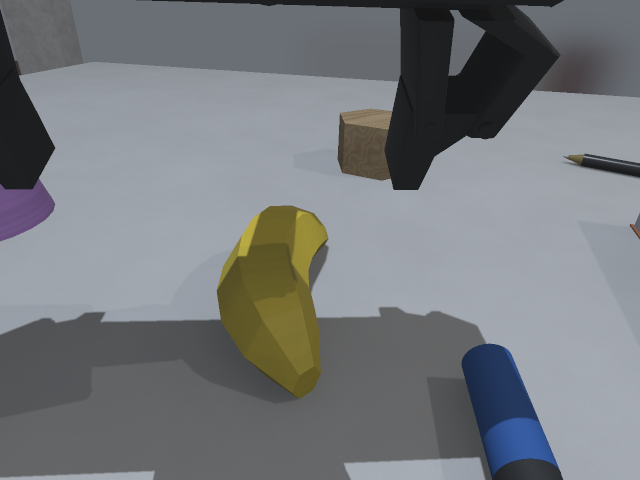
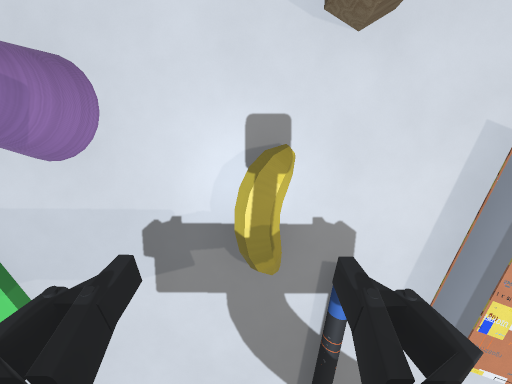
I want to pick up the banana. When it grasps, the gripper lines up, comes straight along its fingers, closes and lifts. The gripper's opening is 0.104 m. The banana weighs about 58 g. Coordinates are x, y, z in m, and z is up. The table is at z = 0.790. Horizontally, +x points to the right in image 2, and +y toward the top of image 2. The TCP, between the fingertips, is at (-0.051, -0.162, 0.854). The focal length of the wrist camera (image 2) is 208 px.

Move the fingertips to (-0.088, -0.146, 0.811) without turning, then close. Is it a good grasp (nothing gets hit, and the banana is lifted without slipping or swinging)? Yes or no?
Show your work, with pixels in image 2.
Open fingertips: (119, 217) and (263, 218)
Their height above the table: 0.021 m
Way in: a finger hits the banana at (264, 240).
Answer: No
